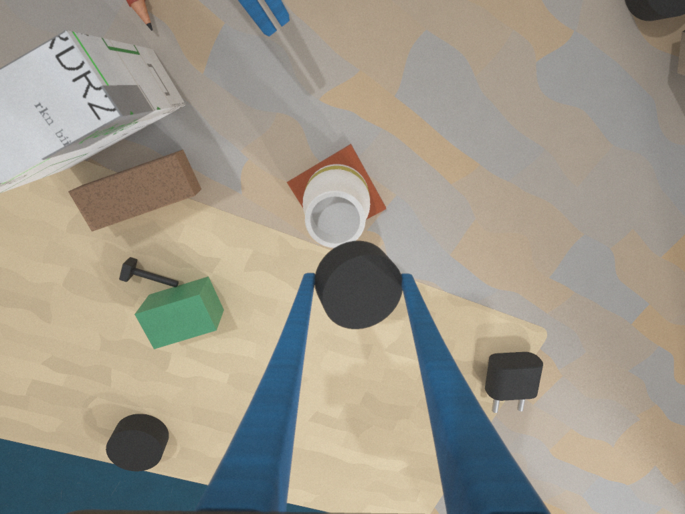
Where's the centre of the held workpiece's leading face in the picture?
(352, 277)
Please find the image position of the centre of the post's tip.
(335, 220)
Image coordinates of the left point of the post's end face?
(306, 219)
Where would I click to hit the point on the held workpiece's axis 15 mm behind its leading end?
(363, 292)
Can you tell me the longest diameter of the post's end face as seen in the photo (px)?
58 px
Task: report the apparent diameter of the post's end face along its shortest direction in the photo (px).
55 px
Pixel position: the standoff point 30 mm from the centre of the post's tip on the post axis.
(333, 244)
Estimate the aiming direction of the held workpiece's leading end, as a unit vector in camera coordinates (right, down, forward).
[-0.28, -0.41, 0.87]
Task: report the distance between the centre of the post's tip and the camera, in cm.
21.5 cm
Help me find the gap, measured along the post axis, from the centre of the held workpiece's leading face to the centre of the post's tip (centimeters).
2.41 cm
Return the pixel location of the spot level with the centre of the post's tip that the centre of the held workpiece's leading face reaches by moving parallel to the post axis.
(352, 255)
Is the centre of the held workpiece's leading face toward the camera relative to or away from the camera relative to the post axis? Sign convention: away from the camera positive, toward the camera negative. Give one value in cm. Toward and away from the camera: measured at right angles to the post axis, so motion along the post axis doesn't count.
1.87
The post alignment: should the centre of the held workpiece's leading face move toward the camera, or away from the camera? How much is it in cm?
Toward, 1.87 cm
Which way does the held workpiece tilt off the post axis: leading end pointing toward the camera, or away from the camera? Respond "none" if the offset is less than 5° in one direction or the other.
none
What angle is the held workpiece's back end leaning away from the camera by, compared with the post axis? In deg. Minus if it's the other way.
0.2
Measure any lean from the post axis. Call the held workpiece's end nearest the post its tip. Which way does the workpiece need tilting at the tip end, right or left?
Right
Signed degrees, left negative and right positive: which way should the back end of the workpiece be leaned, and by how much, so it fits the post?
-16.8°
